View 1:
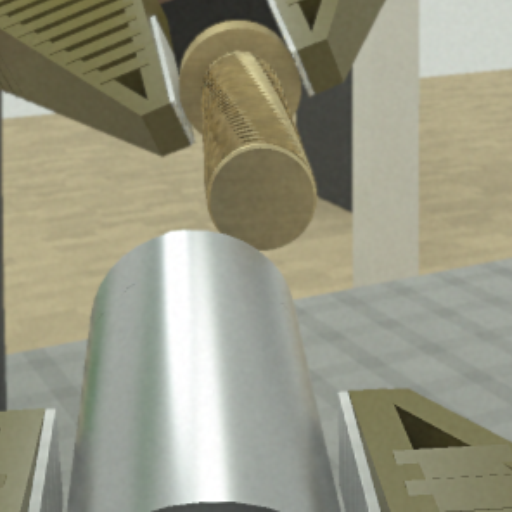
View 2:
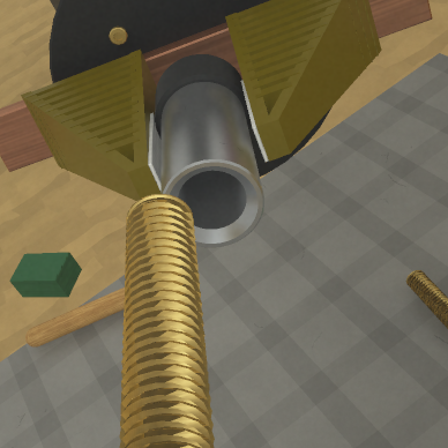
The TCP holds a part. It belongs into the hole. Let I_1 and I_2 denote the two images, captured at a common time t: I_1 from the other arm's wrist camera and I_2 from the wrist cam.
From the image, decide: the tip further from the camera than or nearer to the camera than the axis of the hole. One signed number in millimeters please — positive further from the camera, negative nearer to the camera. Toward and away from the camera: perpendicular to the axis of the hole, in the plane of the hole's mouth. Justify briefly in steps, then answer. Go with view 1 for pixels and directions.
View 1: tip at (262, 199), hole at (193, 322)
View 2: tip at (159, 219), hole at (212, 206)
Let g be the gap along the axis, d the offset away from view 1's camera, and s the offset to the right in view 1
s ≈ 8.3 mm
In view 1 it looks 11.9 mm out along the axis: 0.51 g - 0.86 d + 0.06 s = 11.9
In view 2 it looks 1.2 mm out along the axis: 0.53 g + 0.84 d + 0.15 s = 1.2
Solving: g = 10.8 mm, d = -6.9 mm
Final answer: -6.9

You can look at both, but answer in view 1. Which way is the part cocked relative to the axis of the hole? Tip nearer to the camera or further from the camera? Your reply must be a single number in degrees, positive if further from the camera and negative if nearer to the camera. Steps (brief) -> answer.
Tip at (262, 199)
50 mm back along its center line: (240, 92)
If it were straight, that would be at (232, 56)
The difference has a component of 36.3 px further from the camera
At about 6.39 px/mm, that's 36.3 / 6.39 = 5.7 mm
Its back end leans asin(5.7 / 50) = 7° that way, so its tip points nearer to the camera
Final answer: -7

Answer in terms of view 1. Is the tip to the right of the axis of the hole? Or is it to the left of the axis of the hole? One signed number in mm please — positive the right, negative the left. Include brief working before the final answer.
Tip at (262, 199), hole at (193, 322)
Gap along the axis ≈ 10.8 mm
Pushed straight in, it lands at (272, 247)
Its miss has a component of 87.1 px to the right
Scale that way ≈ 10.5 px/mm
Offset = 87.1 / 10.5 = 8.3 mm
Final answer: +8.3

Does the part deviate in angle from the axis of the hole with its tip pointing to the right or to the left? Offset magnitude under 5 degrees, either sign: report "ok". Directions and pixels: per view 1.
ok
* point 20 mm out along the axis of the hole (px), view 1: (188, 228)
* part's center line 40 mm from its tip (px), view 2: (166, 413)
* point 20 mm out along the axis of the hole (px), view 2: (219, 269)
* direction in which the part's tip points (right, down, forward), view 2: [-0.02, -0.59, 0.81]
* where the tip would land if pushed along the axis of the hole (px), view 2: (160, 187)

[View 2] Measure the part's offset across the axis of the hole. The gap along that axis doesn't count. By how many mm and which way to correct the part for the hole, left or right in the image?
9.7 mm right

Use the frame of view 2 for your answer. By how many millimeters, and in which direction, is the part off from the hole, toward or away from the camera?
4.7 mm toward the camera

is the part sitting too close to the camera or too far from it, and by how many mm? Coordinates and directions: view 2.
too close to the camera, 4.7 mm

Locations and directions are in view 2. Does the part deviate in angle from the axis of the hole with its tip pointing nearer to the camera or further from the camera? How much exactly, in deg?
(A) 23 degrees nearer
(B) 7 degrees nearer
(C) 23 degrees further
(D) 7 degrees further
B

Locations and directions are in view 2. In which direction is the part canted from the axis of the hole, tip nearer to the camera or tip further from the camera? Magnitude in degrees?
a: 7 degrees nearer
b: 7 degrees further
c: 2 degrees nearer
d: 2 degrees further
a
